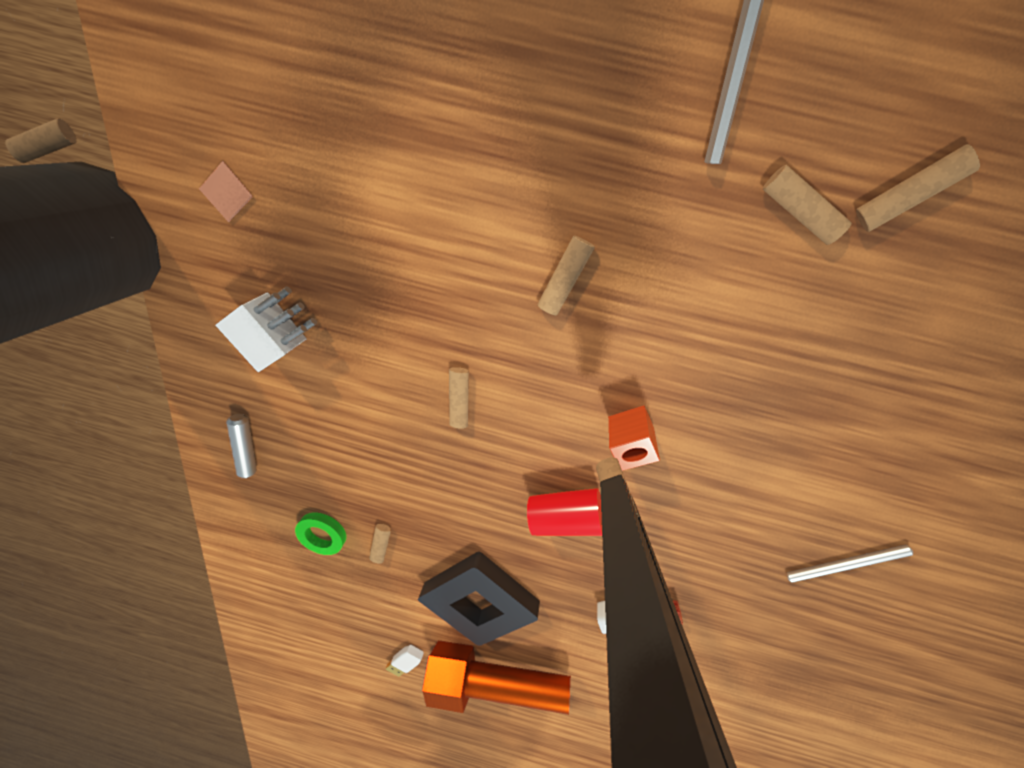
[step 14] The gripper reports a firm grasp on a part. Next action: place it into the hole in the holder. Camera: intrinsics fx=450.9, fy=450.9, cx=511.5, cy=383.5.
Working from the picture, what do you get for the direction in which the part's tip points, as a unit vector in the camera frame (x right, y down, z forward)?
[-0.01, -0.44, 0.90]
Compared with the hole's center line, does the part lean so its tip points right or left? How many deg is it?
left, 10°
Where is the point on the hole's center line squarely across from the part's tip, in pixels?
(636, 472)
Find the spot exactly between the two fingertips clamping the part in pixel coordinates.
(616, 488)
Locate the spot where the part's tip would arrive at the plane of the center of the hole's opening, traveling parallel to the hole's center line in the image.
(606, 446)
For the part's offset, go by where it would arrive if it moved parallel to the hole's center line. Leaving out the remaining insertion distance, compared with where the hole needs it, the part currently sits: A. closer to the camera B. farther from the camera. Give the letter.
A
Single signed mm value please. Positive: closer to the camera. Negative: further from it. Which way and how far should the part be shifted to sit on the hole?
-4.7
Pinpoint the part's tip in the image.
(606, 463)
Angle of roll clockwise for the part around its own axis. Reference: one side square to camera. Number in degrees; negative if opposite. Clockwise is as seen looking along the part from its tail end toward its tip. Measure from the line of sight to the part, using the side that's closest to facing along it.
-7
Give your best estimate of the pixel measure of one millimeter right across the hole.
2.6
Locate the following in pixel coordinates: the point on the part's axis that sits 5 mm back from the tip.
(609, 471)
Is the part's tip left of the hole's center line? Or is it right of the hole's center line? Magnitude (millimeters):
left, 10.6 mm
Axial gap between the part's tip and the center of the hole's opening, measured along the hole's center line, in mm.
10.9 mm
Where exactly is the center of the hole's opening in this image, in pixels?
(634, 454)
